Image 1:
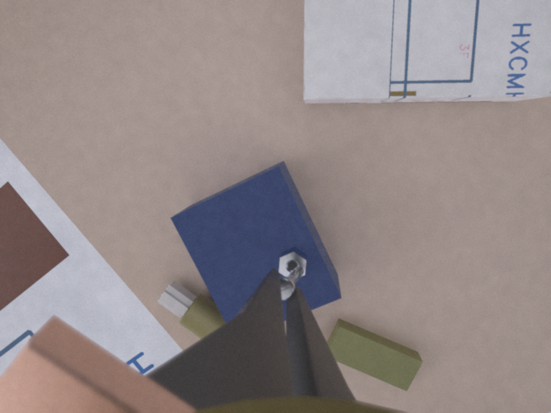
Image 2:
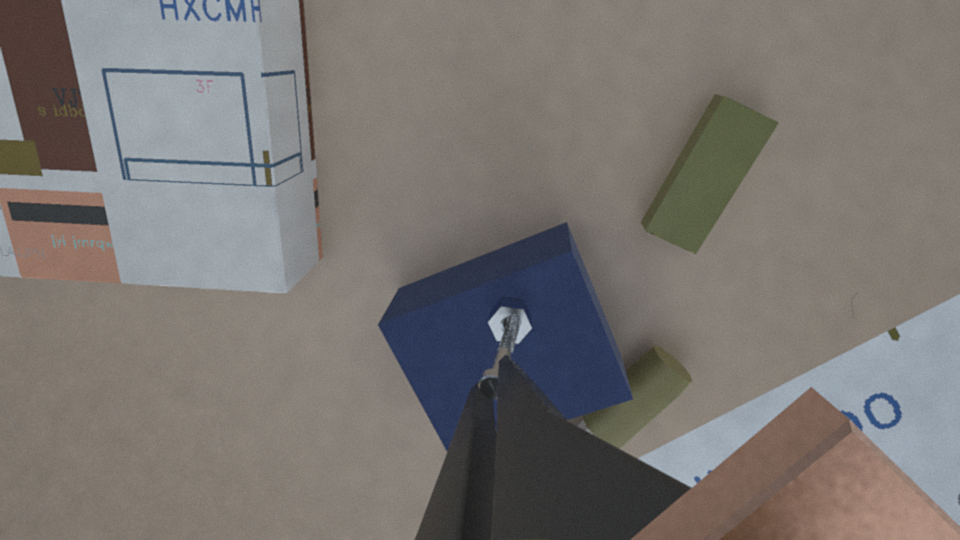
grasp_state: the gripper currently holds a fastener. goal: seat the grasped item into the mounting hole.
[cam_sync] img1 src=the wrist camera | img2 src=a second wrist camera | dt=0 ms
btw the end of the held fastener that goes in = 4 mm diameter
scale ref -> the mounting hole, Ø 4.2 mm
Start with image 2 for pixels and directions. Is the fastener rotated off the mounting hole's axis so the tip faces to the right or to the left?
right
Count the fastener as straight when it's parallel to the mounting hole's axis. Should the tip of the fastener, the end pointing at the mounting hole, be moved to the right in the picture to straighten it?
No
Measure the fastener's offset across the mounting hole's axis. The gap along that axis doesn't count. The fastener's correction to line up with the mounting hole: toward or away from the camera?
Away
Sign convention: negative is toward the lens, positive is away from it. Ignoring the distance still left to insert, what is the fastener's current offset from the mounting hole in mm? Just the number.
-2.9
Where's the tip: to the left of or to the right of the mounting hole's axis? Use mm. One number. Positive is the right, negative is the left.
1.3
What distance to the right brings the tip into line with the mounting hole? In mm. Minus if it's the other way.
-1.3
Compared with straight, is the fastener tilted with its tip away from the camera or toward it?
It's tilted with its tip toward the camera.
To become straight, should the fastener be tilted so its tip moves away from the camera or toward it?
It should be tilted so its tip moves away from the camera.
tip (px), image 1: (299, 271)
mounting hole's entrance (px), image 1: (292, 266)
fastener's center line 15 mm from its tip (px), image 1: (291, 279)
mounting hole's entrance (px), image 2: (509, 325)
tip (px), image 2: (515, 318)
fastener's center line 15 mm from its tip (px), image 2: (505, 350)
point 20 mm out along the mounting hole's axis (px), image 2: (506, 360)
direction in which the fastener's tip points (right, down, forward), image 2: [0.22, -0.49, 0.85]
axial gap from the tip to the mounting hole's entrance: 1.5 mm
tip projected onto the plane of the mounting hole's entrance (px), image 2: (515, 316)
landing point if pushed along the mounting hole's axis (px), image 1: (299, 269)
